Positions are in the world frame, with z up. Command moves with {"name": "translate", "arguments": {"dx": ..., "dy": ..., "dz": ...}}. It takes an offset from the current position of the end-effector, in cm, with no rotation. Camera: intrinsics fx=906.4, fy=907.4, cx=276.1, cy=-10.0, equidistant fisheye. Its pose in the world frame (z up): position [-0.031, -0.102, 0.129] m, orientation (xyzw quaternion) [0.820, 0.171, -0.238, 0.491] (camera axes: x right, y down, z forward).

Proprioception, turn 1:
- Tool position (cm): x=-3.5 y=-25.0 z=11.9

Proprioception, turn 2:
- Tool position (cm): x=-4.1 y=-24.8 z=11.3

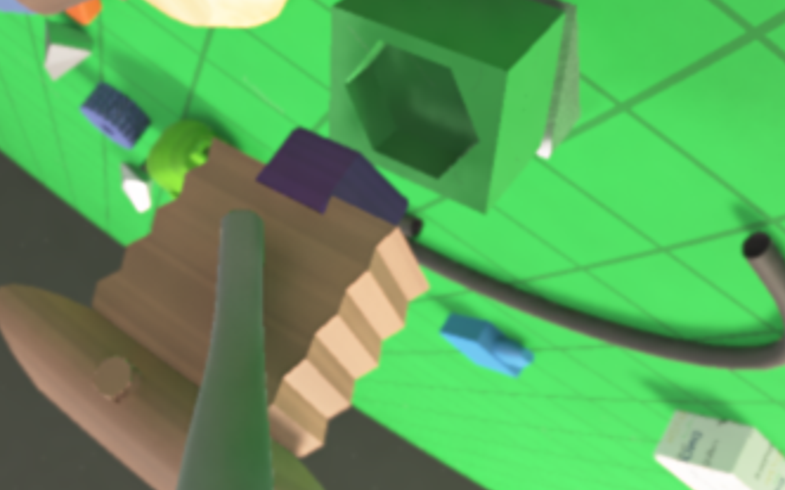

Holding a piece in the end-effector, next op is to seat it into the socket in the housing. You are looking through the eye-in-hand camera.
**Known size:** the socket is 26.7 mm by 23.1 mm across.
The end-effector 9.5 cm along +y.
{"name": "translate", "arguments": {"dx": 0.0, "dy": 9.5, "dz": 0.0}}

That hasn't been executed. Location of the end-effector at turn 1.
x=-3.5 y=-25.0 z=11.9
